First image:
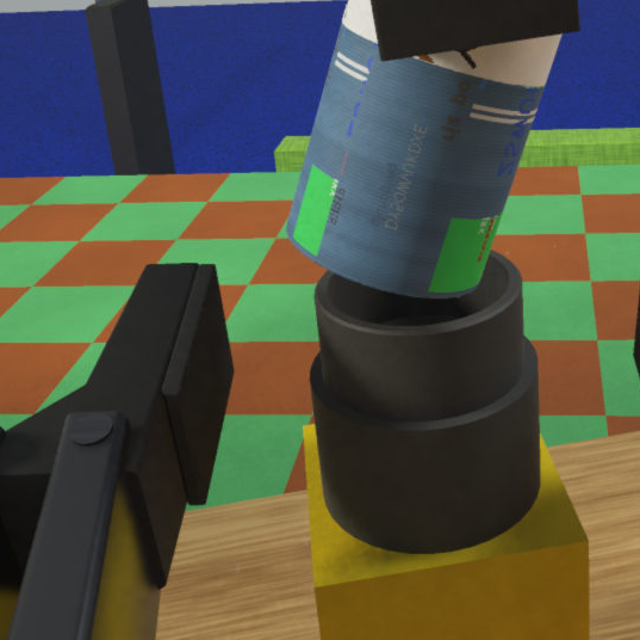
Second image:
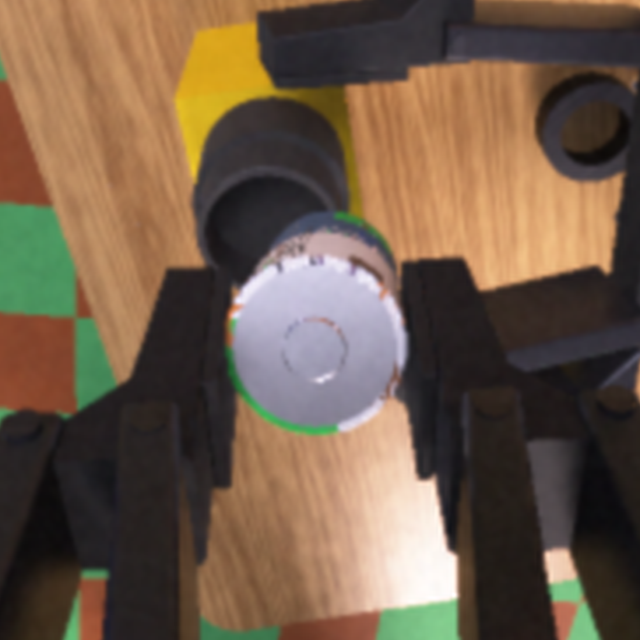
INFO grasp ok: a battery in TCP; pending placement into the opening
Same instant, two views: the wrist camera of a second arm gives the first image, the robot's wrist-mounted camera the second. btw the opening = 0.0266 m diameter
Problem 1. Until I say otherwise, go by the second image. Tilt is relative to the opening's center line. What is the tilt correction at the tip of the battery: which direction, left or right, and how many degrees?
Left, 5°
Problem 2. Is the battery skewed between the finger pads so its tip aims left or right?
right
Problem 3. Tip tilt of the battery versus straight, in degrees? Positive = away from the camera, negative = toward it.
+20°
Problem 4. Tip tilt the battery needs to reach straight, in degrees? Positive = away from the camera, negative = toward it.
-20°
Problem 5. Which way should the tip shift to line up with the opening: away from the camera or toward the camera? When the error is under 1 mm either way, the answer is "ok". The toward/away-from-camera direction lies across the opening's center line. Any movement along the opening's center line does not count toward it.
toward
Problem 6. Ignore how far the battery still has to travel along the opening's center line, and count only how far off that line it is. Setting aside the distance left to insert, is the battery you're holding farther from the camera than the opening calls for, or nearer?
Farther
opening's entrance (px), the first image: (418, 281)
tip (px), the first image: (383, 254)
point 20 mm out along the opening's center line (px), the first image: (408, 150)
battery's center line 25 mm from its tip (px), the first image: (438, 70)
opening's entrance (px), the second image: (269, 234)
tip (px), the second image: (331, 276)
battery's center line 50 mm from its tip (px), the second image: (314, 347)
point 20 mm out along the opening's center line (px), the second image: (267, 287)
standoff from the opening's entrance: 10.2 mm
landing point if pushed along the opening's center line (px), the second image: (329, 250)
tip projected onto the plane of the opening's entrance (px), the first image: (389, 323)
